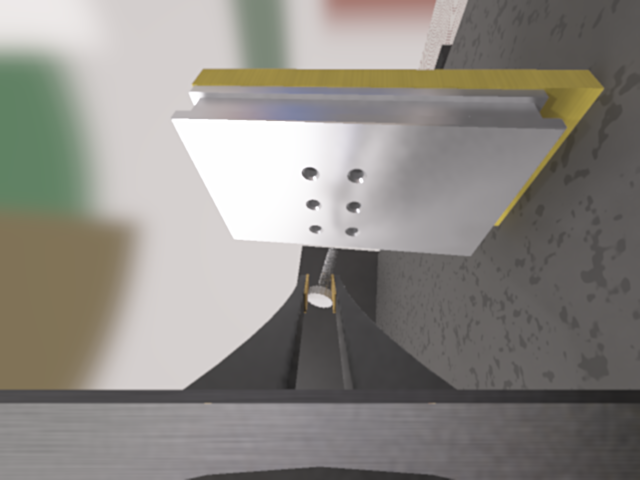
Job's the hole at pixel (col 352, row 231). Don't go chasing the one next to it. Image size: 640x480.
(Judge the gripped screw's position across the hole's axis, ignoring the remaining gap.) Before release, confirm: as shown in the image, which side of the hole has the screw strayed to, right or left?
Left

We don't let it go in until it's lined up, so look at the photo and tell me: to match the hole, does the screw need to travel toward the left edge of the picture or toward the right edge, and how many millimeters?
Toward the right edge, 9 mm

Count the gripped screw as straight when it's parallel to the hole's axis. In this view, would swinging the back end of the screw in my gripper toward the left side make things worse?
Yes

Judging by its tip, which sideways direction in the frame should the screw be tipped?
Left

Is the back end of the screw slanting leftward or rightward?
It slants leftward.

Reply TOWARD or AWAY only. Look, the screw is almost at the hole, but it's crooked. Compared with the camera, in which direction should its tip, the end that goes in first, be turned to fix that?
TOWARD

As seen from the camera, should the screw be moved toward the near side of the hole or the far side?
near

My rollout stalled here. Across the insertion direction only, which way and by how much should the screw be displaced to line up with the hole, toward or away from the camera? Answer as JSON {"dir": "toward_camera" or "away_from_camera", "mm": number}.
{"dir": "toward_camera", "mm": 7}

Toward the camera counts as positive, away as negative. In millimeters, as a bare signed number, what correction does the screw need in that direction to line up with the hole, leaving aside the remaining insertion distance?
7
